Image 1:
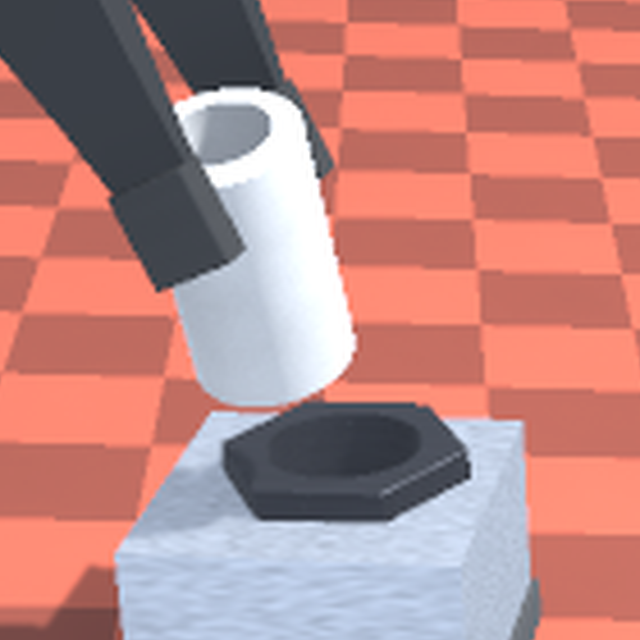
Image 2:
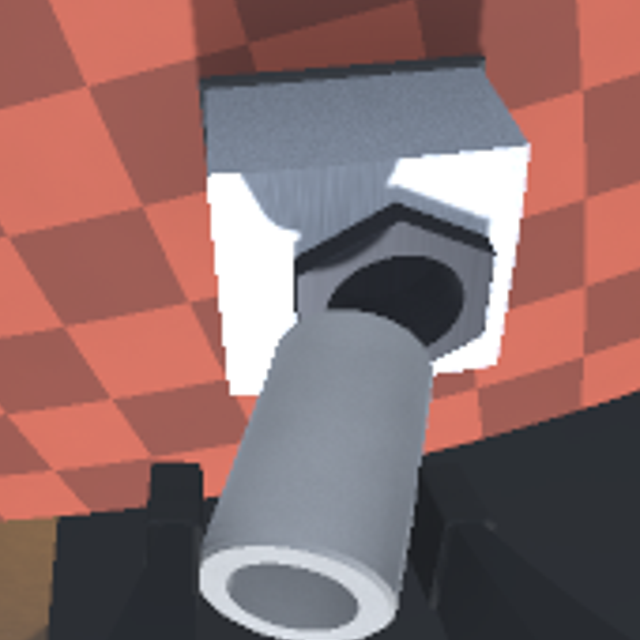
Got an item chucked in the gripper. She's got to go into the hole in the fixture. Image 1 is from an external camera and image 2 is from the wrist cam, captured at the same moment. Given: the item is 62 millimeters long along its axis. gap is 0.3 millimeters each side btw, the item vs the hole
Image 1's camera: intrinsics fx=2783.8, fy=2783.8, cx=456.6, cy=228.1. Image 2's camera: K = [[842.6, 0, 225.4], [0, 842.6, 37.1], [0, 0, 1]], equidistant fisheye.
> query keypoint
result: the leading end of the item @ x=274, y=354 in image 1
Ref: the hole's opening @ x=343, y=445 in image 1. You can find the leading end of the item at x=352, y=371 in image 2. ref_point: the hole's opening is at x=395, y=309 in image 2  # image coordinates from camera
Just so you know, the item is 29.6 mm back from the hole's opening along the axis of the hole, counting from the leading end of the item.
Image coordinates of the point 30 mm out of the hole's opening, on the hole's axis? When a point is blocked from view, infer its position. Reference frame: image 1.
x=334, y=327
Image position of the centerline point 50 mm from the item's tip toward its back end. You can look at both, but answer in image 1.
x=229, y=179
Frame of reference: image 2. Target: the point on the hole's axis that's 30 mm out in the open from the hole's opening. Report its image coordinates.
x=418, y=392
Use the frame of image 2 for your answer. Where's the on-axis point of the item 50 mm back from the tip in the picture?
x=306, y=547
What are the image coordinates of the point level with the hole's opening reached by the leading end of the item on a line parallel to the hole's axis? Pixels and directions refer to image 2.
x=335, y=287
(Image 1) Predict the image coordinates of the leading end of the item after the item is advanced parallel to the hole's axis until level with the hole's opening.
x=284, y=471
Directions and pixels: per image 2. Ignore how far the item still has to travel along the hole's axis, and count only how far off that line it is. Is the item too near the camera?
Yes
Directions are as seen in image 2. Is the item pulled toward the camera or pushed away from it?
pulled
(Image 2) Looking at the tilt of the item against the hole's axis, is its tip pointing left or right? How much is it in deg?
right, 16.7°
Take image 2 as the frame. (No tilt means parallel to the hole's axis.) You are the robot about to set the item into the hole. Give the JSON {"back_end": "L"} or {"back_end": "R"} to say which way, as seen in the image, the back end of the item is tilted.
{"back_end": "L"}
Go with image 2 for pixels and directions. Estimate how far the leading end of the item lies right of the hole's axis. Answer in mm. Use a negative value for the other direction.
-13.8
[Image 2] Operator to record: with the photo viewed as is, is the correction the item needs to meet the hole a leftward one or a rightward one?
Rightward
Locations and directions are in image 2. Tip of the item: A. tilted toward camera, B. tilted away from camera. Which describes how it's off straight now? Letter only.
B
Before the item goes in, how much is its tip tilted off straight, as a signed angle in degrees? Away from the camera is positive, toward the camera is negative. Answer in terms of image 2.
+6.7°
